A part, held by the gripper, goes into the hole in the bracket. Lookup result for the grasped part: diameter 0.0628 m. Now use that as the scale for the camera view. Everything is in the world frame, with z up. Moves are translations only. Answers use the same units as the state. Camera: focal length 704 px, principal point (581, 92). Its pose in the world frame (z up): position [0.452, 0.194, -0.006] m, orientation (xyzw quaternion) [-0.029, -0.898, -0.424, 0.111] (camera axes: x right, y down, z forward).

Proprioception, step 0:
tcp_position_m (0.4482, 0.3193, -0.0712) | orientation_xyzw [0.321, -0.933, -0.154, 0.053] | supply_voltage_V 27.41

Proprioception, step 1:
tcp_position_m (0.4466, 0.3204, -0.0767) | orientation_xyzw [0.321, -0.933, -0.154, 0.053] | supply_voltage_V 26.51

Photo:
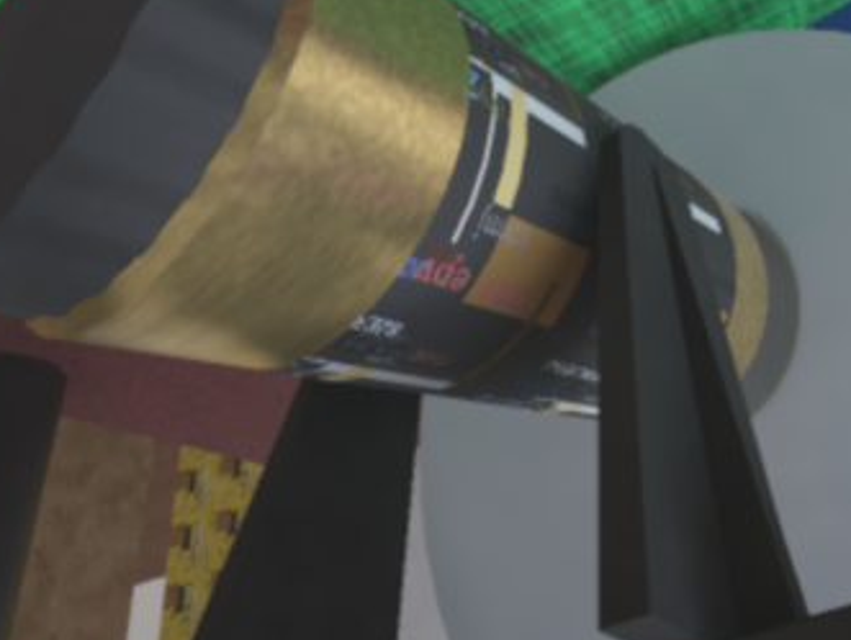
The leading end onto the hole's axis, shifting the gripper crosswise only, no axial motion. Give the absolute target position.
(0.4469, 0.3206, -0.0770)
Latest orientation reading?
[0.321, -0.933, -0.154, 0.053]
